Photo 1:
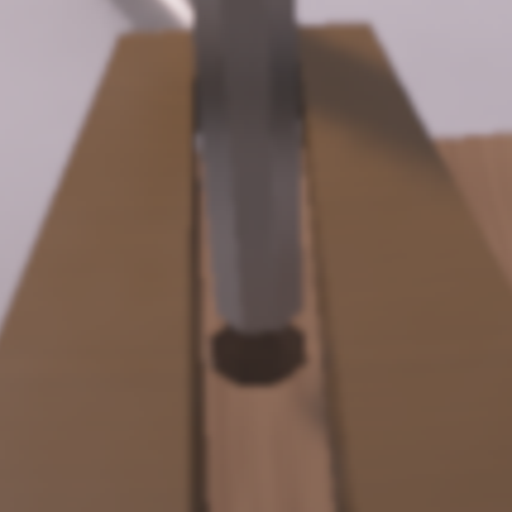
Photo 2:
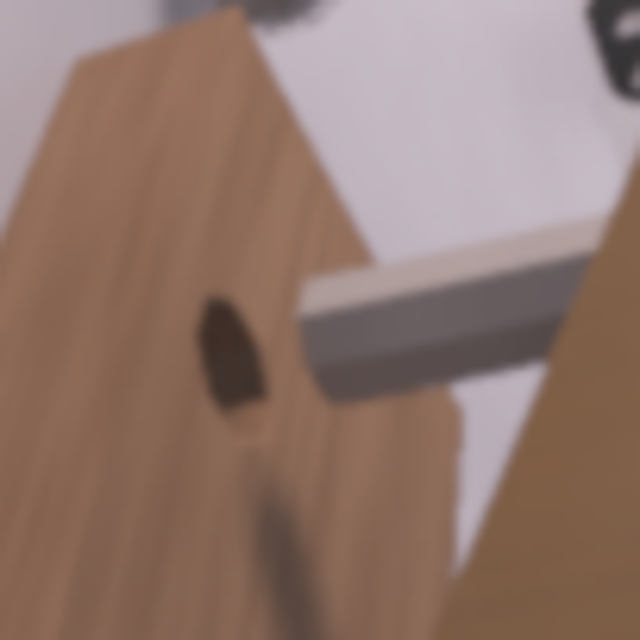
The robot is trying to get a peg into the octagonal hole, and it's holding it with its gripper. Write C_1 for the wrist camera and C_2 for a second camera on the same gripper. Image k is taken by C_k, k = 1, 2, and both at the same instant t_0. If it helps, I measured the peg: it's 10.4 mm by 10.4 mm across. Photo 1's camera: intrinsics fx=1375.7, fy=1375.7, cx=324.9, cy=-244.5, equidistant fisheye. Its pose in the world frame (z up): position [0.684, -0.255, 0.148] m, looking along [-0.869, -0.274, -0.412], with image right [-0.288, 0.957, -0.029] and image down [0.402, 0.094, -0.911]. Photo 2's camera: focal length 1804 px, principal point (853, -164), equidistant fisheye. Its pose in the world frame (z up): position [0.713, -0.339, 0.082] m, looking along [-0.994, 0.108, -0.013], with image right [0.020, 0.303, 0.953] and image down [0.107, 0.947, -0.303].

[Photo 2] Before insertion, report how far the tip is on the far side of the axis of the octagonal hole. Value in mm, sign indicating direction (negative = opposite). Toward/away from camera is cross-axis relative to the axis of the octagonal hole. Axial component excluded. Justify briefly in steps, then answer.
Photo 2: tip at (325, 344), octagonal hole at (235, 368)
Photo 1: tip at (259, 299), octagonal hole at (257, 349)
Let g be the gap along the axis, d the offset away from photo 2's camera, and s the offset downward in photo 2
s ≈ -0.1 mm
In photo 2 it looks 7.8 mm out along the axis: 0.91 g + 0.41 d = 7.8
In photo 1 it looks 0.7 mm across the axis (right is positive): 0.64 d + 0.77 s = 0.7
Solving: g = 8.0 mm, d = 1.2 mm
=> +1.2
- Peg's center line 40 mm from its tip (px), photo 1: (245, 41)
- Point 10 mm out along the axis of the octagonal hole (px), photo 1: (252, 294)
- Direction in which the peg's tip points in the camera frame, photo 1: [0.00, 0.89, 0.46]
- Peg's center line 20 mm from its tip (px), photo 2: (552, 294)
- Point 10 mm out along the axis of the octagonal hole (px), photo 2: (342, 340)
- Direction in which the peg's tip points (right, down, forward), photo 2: [-0.96, 0.26, 0.05]
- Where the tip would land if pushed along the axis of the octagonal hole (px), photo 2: (240, 366)
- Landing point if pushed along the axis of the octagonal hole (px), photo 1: (262, 343)
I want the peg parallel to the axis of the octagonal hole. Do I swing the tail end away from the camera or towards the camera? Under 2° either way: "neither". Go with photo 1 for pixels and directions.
Away
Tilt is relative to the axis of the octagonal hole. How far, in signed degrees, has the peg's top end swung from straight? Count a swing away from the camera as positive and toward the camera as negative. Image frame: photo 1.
-3°
